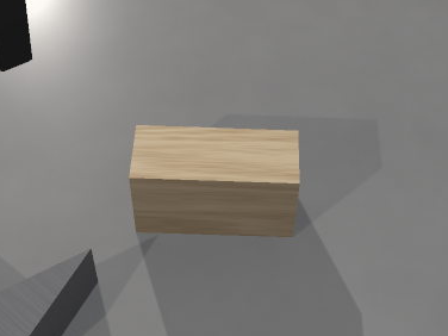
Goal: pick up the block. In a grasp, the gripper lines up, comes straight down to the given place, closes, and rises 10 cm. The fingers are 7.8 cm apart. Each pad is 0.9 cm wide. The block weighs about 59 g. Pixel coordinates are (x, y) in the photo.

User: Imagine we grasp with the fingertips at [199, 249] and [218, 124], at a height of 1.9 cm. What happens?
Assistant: It's held firmly, and lifts cleanly.
